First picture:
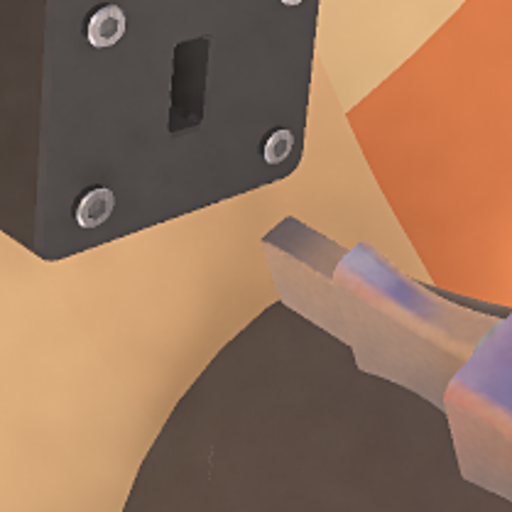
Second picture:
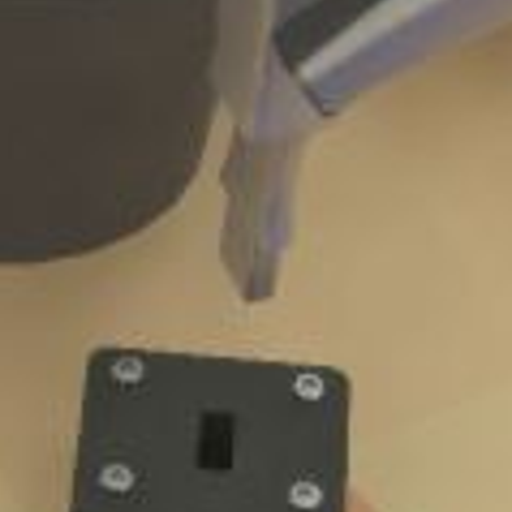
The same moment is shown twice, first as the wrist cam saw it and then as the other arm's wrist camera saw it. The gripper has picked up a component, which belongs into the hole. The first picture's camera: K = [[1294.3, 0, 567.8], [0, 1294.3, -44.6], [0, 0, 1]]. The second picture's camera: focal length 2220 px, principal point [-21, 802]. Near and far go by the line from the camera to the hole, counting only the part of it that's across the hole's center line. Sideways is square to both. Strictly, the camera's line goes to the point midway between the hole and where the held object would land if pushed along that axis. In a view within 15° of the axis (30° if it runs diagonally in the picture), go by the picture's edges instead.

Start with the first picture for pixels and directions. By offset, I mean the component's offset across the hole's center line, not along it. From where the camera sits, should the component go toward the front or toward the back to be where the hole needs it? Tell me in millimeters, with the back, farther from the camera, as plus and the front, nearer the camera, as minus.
-6.0 mm
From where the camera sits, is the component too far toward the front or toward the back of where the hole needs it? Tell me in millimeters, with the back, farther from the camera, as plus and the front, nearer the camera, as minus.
+6.0 mm
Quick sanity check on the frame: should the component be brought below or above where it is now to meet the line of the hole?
Above
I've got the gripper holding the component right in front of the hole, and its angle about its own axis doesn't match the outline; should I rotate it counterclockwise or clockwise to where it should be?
Rotate it 24° clockwise.
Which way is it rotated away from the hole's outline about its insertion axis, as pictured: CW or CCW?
CCW
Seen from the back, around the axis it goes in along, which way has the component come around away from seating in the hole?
Counterclockwise
